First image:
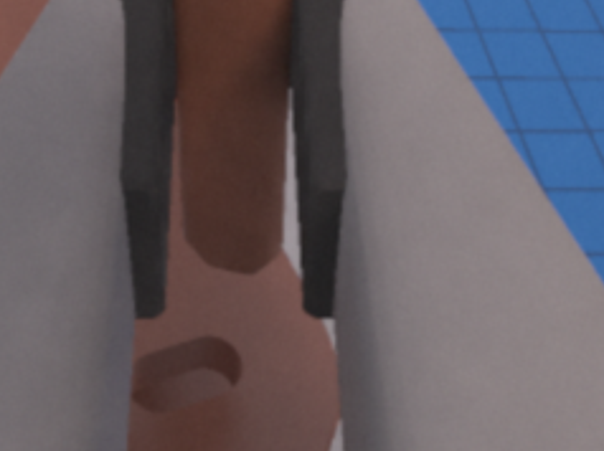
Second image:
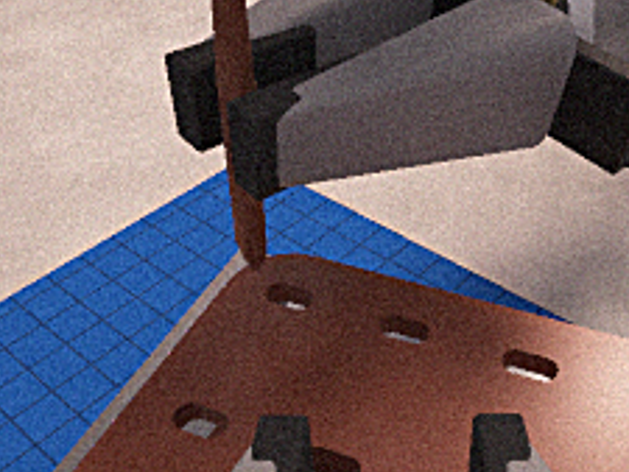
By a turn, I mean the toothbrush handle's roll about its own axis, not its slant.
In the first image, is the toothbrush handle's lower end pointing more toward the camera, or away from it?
Away

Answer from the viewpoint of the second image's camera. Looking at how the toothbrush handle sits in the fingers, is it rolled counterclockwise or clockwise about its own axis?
Clockwise
